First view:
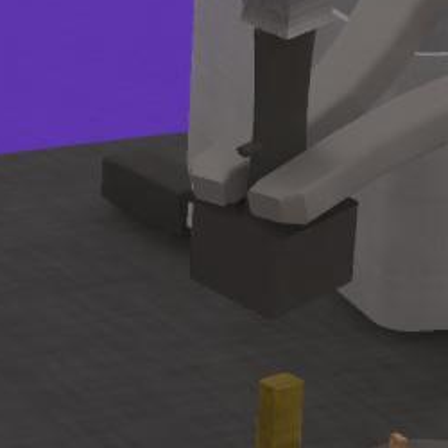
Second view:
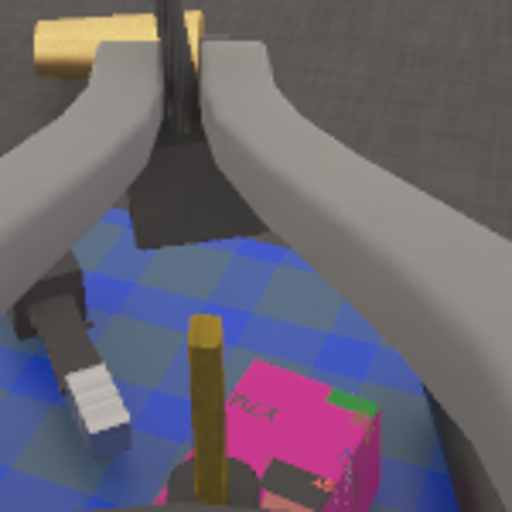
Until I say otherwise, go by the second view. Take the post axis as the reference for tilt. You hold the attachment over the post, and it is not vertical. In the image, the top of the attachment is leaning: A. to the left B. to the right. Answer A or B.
A
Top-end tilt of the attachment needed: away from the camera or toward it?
The top end needs tilting 8° toward the camera.
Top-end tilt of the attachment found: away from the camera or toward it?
The top end is tilted 8° away from the camera.
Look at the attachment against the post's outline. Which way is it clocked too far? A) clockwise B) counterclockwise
B
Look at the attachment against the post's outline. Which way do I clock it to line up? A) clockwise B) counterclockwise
A
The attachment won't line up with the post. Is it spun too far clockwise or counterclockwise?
It's spun 5° too far counterclockwise.
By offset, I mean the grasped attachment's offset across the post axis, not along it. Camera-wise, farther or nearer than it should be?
Farther
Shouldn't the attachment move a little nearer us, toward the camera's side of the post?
Yes
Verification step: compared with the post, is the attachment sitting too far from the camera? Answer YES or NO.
YES
